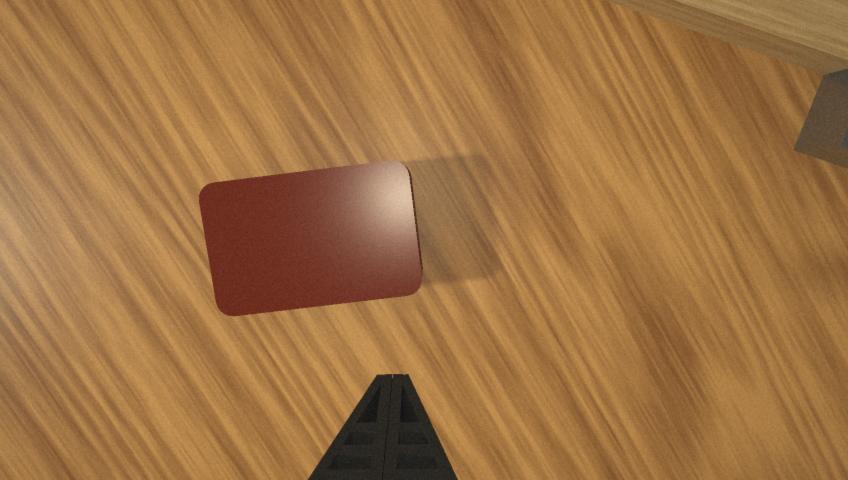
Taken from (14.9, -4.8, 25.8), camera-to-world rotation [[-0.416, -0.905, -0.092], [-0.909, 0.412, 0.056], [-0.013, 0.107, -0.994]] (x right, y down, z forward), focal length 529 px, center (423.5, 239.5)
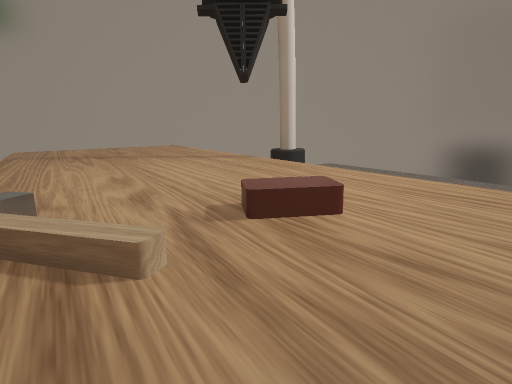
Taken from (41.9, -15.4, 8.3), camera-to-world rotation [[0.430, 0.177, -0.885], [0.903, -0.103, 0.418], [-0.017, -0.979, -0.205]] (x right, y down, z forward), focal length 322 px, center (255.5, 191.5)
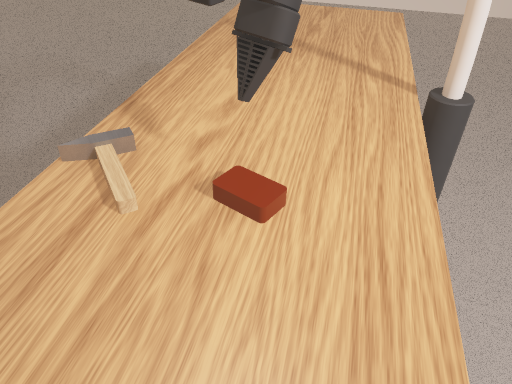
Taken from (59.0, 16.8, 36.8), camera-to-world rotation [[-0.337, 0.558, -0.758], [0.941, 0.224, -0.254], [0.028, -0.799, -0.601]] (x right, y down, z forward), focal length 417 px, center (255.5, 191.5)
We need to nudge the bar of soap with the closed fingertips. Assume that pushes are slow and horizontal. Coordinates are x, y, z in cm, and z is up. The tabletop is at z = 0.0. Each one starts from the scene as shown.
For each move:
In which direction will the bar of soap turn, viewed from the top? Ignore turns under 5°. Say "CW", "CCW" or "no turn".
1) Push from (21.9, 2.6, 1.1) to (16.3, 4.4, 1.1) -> CCW
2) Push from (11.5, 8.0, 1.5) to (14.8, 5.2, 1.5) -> CW
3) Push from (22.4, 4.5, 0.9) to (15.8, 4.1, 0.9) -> CCW
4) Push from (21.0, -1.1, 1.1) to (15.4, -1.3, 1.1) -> CW
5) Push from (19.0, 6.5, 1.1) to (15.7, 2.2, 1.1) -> no turn
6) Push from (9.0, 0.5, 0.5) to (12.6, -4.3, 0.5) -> CCW
